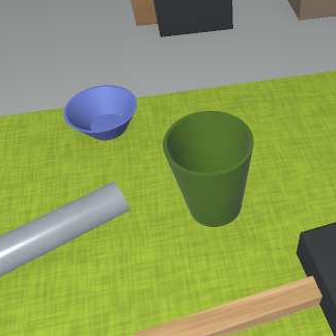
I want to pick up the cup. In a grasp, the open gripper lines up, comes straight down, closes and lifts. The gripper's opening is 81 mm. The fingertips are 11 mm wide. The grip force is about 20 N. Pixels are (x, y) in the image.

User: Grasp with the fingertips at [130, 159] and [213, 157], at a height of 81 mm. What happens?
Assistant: It's held firmly, and lifts cleanly.
